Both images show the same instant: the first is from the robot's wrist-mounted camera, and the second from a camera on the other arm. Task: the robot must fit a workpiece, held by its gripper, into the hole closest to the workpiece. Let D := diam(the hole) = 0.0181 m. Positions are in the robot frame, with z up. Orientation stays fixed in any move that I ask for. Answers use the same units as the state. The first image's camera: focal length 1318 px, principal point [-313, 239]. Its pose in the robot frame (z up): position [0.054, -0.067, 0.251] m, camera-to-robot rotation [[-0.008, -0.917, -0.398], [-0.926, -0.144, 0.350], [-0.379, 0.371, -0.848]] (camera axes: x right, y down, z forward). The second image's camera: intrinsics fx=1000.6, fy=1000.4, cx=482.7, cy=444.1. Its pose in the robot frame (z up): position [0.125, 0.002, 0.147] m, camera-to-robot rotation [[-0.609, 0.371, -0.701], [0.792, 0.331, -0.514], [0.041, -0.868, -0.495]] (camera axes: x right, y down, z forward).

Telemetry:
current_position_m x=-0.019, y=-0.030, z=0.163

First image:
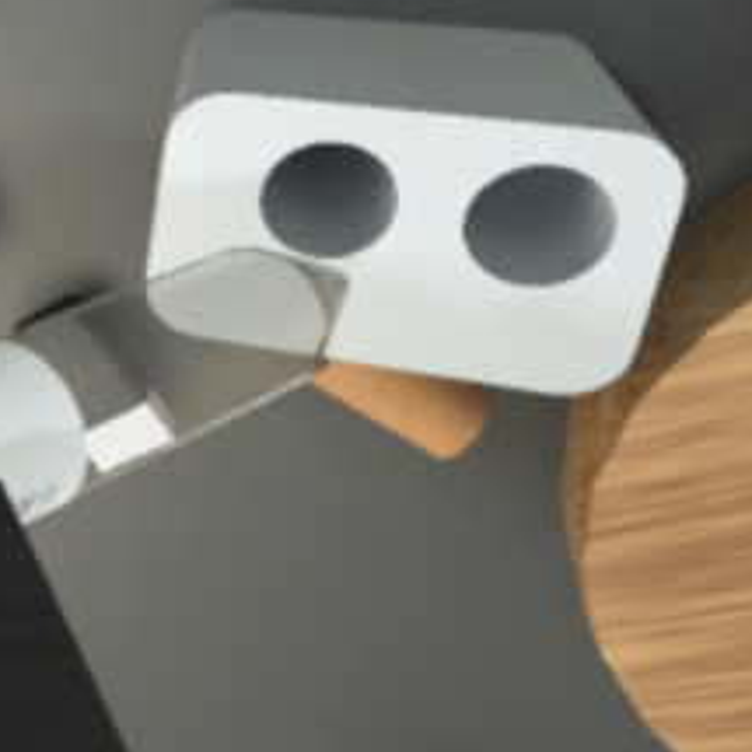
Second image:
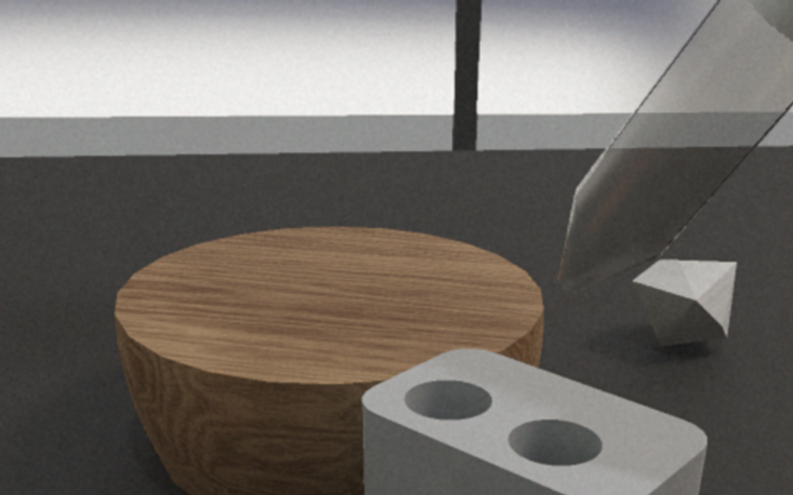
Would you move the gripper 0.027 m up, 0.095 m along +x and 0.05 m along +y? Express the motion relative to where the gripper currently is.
x=0.095, y=0.050, z=0.027
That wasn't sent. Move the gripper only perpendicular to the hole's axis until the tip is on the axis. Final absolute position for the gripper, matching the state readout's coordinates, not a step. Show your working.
Now at x=-0.019, y=-0.030, z=0.163
Move by x=-0.001, y=-0.001, z=0.000
x: -0.019 - 0.001 = -0.020
y: -0.030 - 0.001 = -0.031
z: 0.163 + 0.000 = 0.163
So: x=-0.020, y=-0.031, z=0.163
